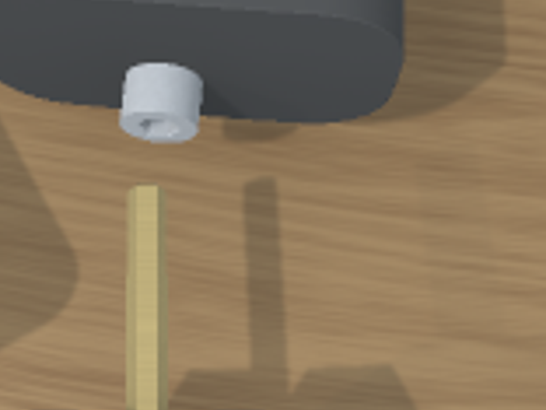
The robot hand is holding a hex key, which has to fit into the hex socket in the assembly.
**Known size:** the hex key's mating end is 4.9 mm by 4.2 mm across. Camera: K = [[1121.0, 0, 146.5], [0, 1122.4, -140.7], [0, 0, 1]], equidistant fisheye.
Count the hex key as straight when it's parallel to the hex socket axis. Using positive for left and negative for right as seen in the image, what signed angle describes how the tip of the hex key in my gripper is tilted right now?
6.5°
